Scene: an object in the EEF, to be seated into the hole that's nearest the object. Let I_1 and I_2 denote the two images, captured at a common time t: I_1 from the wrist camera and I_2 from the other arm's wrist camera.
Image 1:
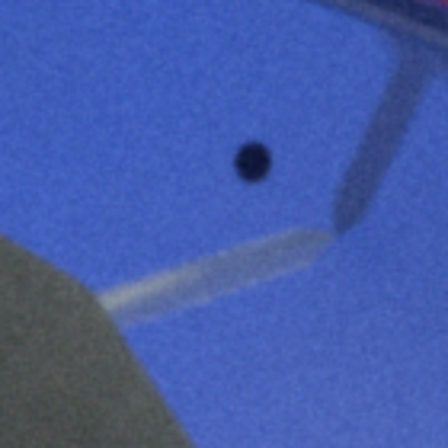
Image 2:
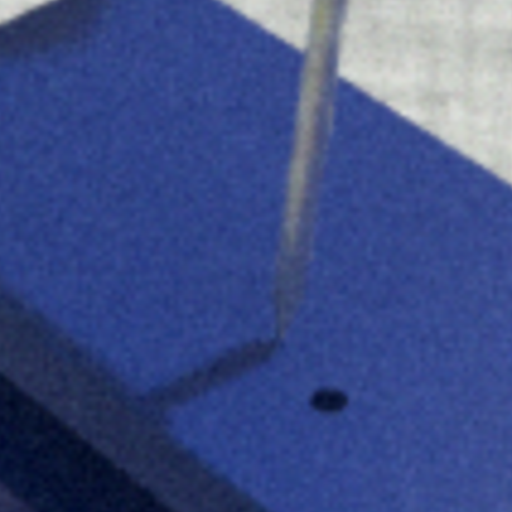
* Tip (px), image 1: x=334, y=235
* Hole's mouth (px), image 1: x=253, y=162
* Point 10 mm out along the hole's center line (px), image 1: x=174, y=161
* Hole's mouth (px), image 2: x=328, y=401
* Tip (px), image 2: x=281, y=337
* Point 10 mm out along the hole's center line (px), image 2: x=334, y=291
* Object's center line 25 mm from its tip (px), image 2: x=328, y=15
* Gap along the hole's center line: 0.2 mm
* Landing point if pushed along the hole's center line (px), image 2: x=281, y=339
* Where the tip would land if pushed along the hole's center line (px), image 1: x=336, y=235

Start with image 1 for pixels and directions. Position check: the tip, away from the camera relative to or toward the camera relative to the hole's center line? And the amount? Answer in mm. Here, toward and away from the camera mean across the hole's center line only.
Toward, 6.2 mm

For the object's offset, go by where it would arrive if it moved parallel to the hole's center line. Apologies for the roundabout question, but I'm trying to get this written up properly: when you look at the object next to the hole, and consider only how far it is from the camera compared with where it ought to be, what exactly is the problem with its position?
It's too close to the camera

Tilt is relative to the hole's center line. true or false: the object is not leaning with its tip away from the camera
true

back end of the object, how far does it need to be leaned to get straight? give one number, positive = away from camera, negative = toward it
-3°

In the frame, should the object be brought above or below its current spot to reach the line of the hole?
Above

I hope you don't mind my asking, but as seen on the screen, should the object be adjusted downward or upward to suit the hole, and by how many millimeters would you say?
Upward, 5.1 mm

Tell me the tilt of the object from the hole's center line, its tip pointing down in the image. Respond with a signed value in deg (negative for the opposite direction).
-9

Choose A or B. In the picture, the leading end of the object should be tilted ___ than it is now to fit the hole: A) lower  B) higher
A

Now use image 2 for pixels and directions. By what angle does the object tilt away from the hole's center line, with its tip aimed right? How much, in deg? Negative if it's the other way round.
-6

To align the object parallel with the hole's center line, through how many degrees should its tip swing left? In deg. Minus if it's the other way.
-6
